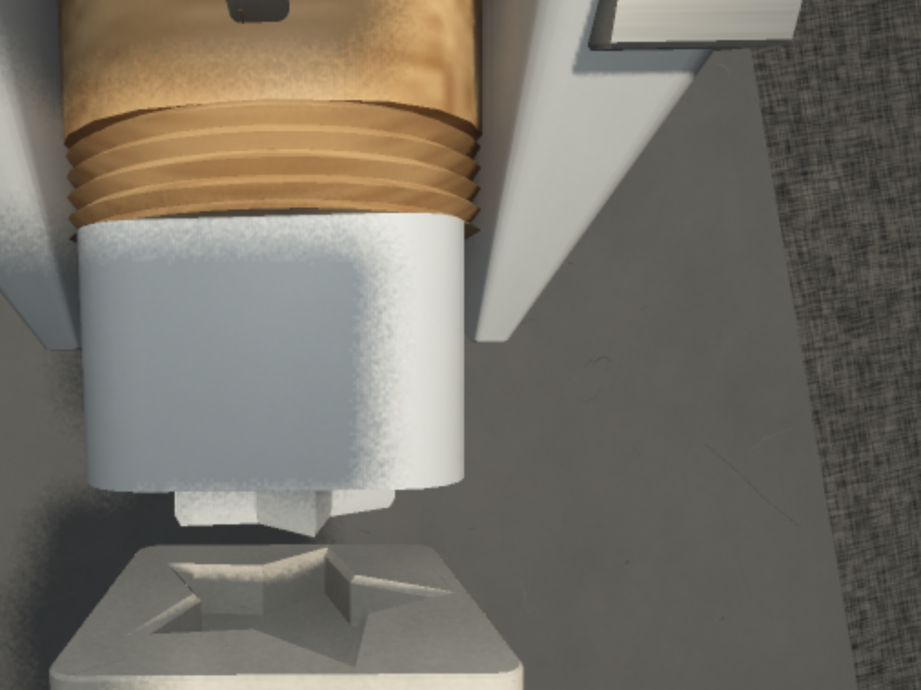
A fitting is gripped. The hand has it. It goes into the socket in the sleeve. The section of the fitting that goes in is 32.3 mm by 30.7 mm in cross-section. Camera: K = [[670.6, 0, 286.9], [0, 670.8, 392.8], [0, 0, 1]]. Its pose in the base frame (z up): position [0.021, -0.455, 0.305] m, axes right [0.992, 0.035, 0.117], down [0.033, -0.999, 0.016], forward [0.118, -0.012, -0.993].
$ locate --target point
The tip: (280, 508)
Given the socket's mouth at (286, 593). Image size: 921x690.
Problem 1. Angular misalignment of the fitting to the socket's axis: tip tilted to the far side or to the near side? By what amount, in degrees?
1° to the far side
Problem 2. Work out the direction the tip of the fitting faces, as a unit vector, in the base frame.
[0.06, -1.00, -0.05]
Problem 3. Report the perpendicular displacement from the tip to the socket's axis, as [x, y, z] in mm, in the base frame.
[-0.3, -0.4, 9.5]
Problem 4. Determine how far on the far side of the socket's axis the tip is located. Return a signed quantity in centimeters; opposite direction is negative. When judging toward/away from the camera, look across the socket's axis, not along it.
0.95
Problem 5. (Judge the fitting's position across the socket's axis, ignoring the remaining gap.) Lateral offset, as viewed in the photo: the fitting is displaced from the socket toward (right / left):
Left
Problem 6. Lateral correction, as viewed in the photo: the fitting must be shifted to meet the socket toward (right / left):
Right
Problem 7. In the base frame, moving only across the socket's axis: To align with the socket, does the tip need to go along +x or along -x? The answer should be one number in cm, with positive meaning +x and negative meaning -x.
-0.03
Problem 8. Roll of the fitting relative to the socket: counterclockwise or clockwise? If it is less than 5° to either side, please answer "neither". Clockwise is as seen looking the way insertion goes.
neither
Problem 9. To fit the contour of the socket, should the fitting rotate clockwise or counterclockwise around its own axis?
Counterclockwise
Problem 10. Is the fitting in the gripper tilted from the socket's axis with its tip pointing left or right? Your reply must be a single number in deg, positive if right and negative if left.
1
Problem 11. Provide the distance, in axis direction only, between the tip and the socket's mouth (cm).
0.95
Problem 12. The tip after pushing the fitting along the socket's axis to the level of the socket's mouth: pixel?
(281, 570)
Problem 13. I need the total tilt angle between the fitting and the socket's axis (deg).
1
